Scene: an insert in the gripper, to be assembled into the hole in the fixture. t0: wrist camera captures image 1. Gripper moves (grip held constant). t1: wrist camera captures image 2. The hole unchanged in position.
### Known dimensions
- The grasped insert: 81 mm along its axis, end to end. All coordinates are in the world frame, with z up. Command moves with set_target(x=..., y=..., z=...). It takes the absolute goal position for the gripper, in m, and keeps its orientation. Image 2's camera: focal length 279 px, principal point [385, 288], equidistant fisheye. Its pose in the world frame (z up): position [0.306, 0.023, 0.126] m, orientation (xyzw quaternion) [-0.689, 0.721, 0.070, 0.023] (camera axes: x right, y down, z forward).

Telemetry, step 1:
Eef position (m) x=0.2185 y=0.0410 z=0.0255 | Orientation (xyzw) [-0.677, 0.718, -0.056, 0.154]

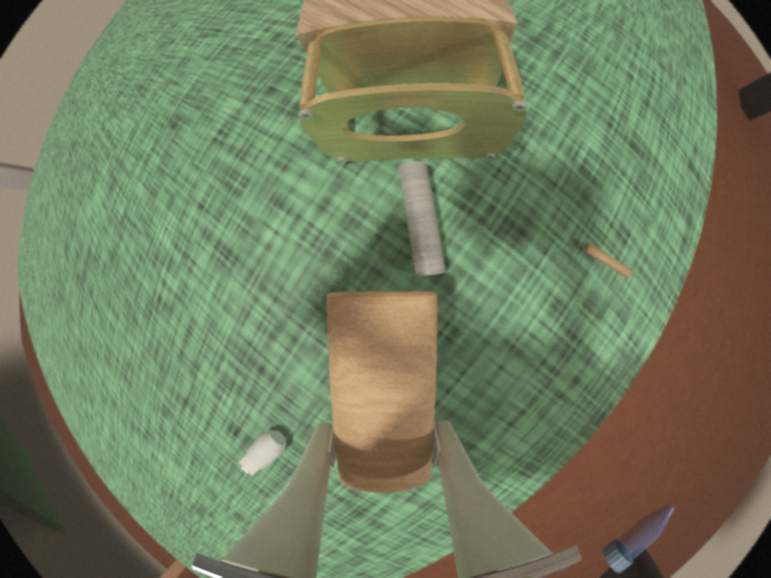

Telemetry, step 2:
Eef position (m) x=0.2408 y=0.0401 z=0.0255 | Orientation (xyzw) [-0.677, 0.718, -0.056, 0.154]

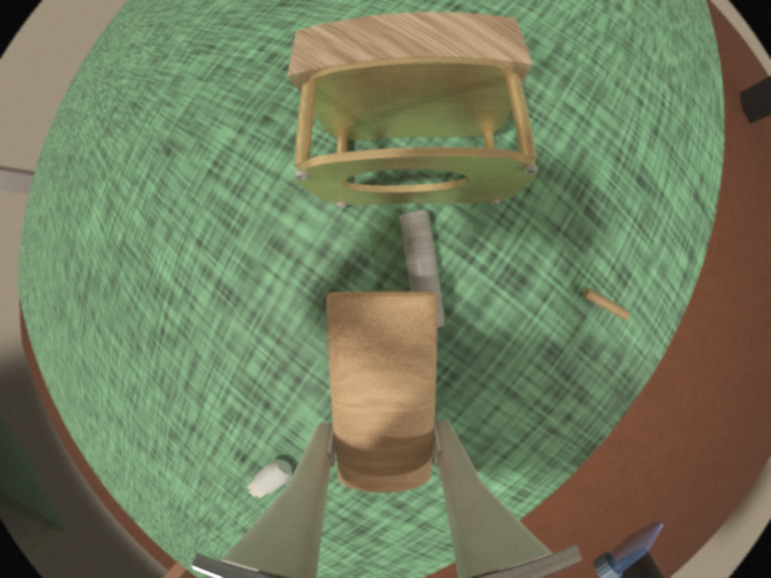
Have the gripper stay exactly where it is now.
set_target(x=0.2408, y=0.0401, z=0.0255)
